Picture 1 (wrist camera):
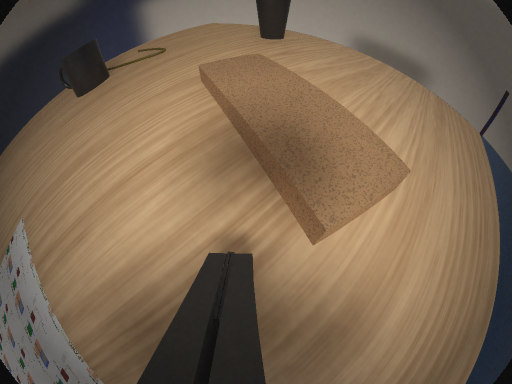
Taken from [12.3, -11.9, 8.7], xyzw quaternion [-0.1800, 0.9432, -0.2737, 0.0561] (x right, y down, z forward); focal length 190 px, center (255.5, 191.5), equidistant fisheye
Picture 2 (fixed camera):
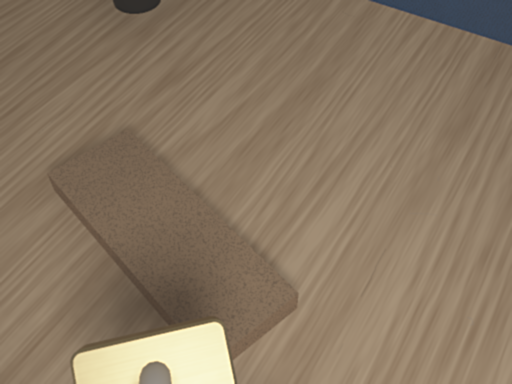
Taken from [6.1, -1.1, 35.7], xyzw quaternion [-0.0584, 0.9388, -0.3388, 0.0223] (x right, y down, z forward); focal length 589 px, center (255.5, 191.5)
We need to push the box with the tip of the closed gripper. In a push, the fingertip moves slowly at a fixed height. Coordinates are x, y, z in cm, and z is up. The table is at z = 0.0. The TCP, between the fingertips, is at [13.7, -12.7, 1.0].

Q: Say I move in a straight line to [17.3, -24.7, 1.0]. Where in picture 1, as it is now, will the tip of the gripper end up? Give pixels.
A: [258, 98]

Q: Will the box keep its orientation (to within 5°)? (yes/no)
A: yes

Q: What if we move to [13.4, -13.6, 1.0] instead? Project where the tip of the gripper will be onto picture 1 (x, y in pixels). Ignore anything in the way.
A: [248, 252]
